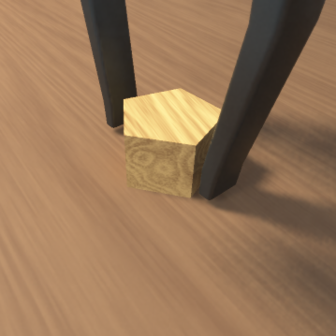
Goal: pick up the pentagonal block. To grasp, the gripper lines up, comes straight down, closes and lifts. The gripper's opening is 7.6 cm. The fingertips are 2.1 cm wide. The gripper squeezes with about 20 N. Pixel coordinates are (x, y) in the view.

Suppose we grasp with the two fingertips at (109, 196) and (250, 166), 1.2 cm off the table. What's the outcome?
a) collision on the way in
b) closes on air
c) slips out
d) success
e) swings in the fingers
c
